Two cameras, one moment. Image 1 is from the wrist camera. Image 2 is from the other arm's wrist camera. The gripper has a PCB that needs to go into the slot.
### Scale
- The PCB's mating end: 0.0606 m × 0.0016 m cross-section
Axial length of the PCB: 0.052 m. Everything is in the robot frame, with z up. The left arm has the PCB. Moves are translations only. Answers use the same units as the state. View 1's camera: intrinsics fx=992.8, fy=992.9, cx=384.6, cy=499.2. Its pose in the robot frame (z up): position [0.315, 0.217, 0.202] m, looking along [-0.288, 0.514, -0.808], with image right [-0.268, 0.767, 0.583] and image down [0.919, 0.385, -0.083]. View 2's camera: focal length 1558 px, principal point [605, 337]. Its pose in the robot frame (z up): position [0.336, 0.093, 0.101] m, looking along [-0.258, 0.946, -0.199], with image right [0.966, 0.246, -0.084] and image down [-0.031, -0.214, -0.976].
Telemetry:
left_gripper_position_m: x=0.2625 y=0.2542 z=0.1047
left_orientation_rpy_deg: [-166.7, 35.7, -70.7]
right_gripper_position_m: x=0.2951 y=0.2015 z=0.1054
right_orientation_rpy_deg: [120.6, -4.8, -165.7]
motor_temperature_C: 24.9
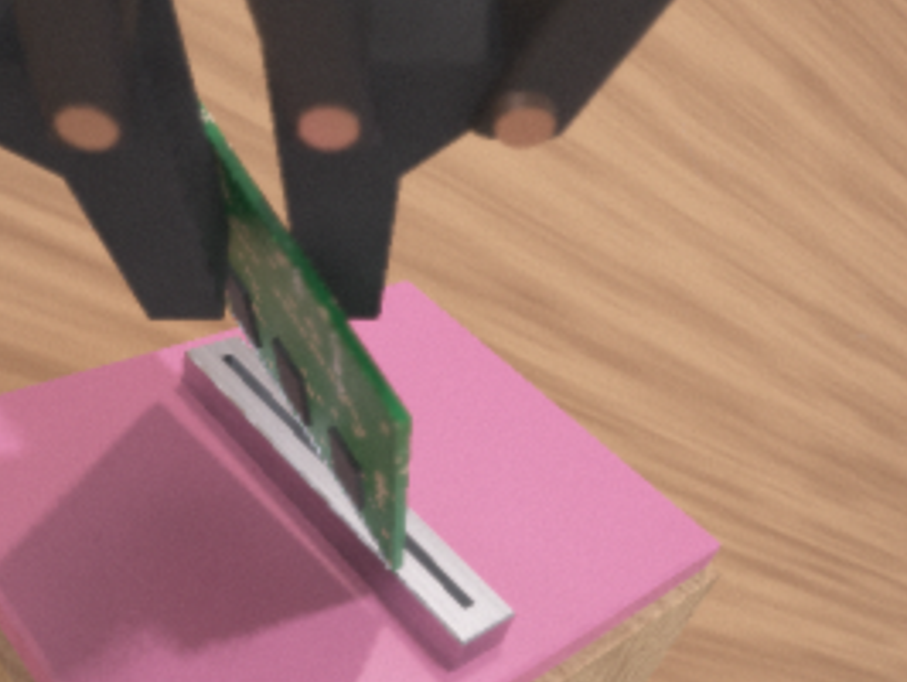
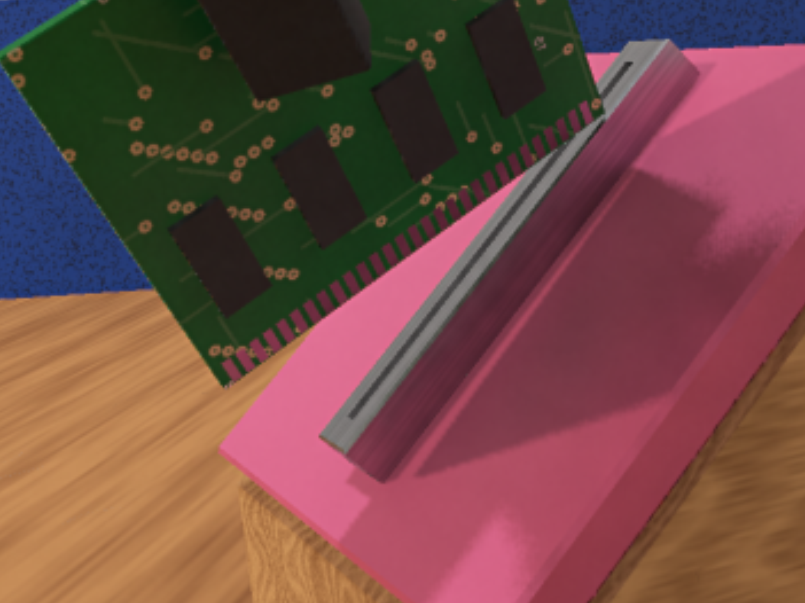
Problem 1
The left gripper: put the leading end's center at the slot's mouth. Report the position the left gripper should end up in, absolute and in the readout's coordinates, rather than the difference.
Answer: x=0.2686 y=0.2654 z=0.1039
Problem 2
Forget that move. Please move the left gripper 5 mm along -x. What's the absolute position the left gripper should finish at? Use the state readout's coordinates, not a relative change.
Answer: x=0.2575 y=0.2542 z=0.1047
